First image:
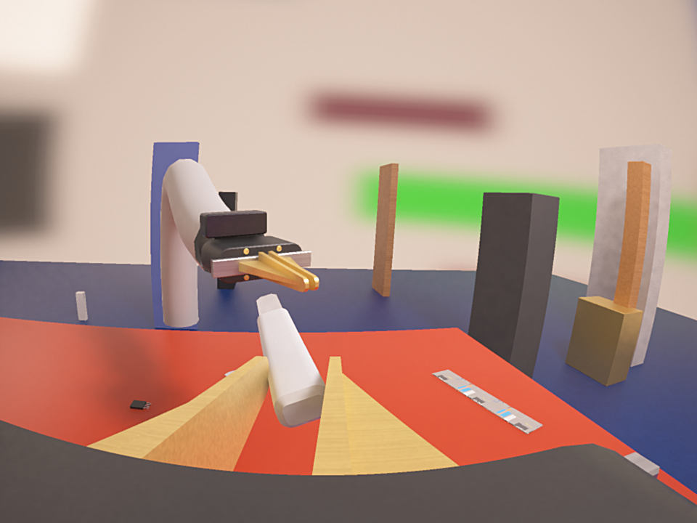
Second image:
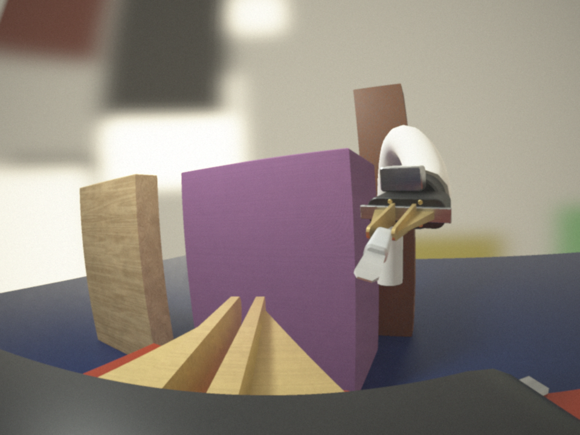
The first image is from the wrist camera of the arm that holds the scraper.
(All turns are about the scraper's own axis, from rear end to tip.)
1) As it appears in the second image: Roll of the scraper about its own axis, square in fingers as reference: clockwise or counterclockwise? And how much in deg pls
13.9° clockwise

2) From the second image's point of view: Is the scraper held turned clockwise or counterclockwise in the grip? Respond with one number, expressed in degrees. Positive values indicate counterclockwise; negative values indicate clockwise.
-13.9

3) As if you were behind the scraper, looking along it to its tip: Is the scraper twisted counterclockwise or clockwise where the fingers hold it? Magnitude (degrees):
13.9° counterclockwise

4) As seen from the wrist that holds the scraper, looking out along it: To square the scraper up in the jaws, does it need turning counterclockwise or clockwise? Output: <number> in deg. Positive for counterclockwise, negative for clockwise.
-13.9
